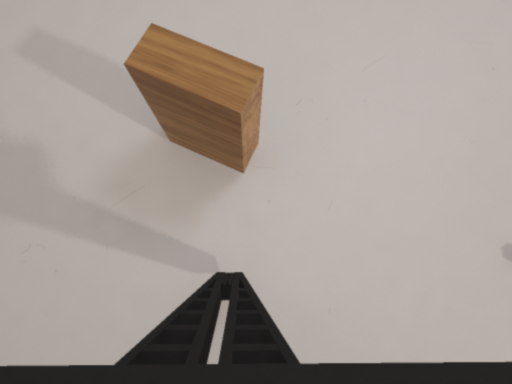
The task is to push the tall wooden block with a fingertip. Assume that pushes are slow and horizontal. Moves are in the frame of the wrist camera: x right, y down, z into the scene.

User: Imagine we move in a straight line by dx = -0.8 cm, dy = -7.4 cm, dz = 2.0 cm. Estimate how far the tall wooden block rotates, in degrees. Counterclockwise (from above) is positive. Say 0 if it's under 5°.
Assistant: 24

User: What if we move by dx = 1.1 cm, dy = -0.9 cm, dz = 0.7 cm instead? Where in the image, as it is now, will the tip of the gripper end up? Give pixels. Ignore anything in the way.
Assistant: (251, 259)

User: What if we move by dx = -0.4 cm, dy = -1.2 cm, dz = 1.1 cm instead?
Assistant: (224, 252)
